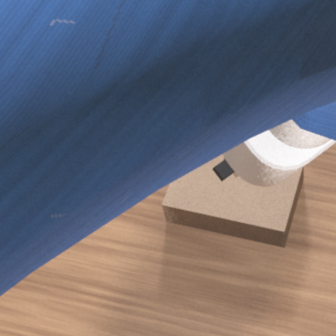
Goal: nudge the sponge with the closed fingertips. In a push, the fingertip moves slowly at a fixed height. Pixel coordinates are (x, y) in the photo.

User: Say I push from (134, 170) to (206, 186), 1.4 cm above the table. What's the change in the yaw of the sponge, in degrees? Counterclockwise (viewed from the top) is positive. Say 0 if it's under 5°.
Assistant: 0
